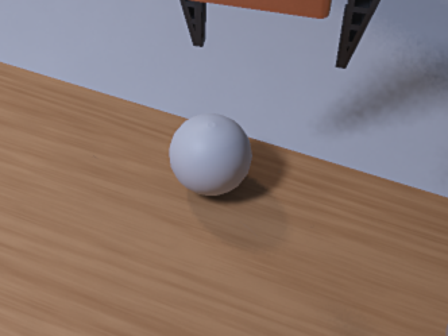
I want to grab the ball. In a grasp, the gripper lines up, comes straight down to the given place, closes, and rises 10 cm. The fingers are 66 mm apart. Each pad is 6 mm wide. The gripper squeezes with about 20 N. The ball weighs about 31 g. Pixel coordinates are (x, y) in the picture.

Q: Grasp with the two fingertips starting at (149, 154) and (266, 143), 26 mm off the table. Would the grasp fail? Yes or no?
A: No
